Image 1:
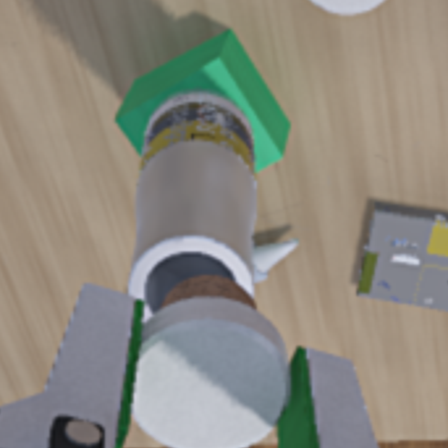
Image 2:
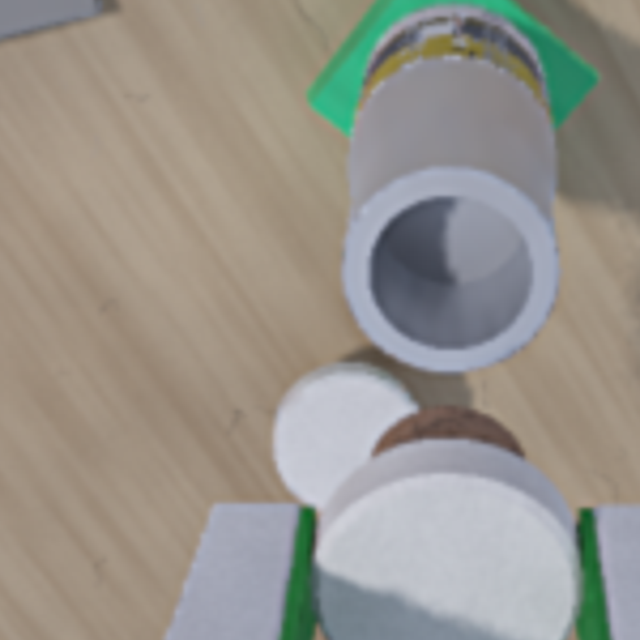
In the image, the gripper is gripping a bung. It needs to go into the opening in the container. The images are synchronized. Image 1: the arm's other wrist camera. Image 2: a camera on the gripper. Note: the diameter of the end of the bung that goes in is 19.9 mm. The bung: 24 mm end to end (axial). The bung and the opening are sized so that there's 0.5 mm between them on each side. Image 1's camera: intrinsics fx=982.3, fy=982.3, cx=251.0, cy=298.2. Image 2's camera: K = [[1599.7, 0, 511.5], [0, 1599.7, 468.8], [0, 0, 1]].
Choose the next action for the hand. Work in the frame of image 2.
Shift the bung 13.1 mm nearer to the camera. Then guide it straight in.
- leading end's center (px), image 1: (209, 318)
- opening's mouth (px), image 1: (191, 292)
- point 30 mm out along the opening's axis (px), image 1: (187, 374)
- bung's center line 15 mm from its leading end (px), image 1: (208, 363)
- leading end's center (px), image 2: (447, 476)
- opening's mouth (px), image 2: (450, 274)
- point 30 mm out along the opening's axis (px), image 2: (448, 376)
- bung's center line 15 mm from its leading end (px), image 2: (447, 549)
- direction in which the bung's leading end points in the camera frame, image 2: [-0.03, -0.51, 0.86]
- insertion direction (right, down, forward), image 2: [-0.03, -0.48, 0.88]
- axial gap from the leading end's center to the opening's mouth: 29.0 mm
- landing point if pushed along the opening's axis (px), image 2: (449, 369)
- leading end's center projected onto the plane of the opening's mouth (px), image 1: (210, 242)
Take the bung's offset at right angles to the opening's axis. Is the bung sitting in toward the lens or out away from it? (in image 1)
in
